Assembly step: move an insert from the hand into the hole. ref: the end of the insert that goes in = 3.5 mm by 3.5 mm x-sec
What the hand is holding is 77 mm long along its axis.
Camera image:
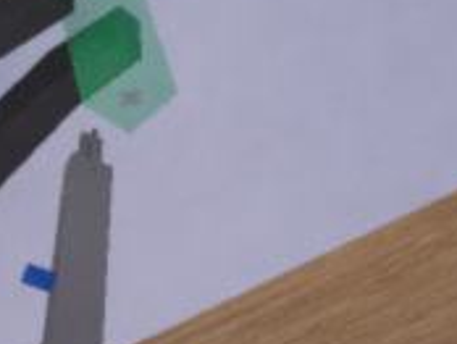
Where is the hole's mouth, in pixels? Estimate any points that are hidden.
(130, 98)
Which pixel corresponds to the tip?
(91, 137)
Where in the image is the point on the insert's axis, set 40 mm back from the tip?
(75, 308)
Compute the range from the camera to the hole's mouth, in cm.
18.0 cm
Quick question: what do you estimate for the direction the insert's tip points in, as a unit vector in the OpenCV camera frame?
[-0.04, -0.34, 0.94]
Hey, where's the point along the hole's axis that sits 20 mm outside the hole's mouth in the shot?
(158, 192)
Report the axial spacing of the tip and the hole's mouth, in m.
0.0010 m
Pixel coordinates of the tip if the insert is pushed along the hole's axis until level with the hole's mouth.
(90, 133)
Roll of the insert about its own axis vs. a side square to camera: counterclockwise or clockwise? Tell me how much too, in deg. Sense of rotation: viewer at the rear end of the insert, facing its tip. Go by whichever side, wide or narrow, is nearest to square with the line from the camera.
Can't tell exactly from this view: probably between 35 degrees clockwise and 1 degree counterclockwise. I'd look again from closer, or from another side.
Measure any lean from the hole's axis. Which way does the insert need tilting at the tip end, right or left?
Left
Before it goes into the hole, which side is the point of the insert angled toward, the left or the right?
It's angled toward the right.
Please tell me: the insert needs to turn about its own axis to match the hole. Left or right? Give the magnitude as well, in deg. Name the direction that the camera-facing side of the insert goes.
Hard to tell from this view: somewhere between 5 degrees left and 31 degrees right. I'd look again from closer, or from another side.
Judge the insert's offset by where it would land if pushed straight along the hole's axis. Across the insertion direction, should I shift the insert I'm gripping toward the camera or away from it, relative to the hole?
I should shift it toward the camera.
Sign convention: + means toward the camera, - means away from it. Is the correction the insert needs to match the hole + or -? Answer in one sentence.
The correction is +.
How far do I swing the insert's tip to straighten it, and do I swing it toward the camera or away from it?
15°, toward the camera
